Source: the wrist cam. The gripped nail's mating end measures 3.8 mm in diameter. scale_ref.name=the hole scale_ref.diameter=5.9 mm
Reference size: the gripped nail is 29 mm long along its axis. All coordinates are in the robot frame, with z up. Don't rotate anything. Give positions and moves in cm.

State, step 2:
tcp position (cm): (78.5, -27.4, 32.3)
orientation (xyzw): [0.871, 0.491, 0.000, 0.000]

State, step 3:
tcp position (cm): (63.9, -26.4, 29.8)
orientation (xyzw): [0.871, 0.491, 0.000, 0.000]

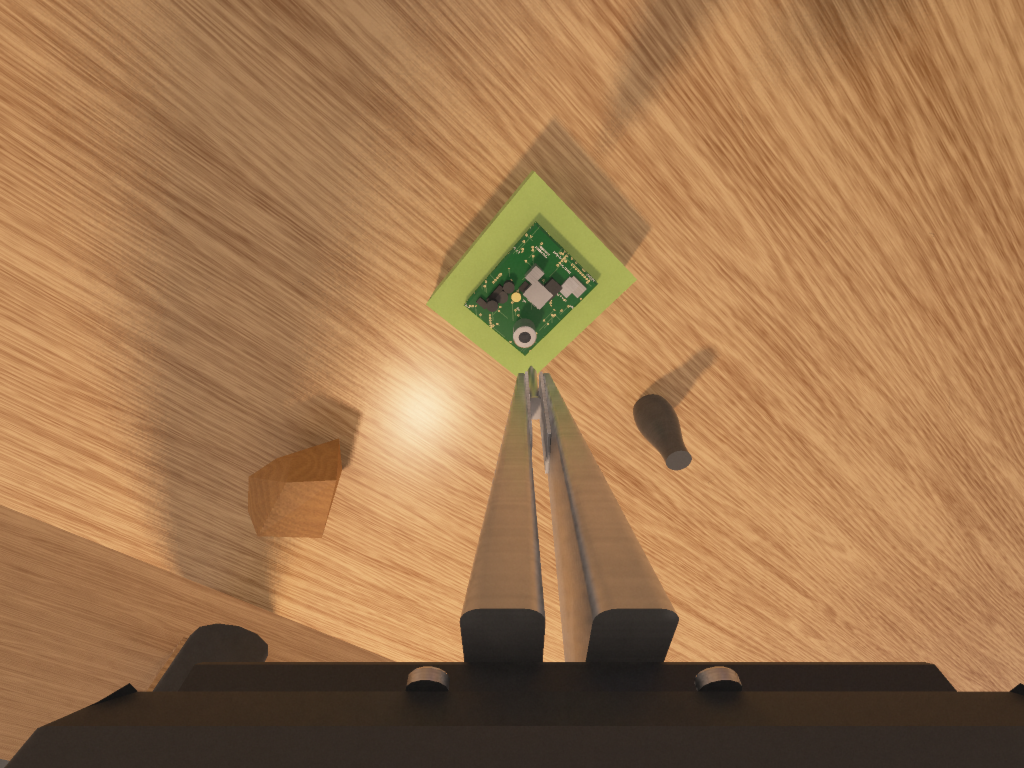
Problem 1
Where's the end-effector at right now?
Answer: (63.9, -26.4, 29.8)

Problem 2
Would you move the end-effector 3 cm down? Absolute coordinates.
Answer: (63.9, -26.4, 26.8)

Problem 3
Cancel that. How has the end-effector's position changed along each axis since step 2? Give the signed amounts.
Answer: (-14.6, 1.0, -2.5)
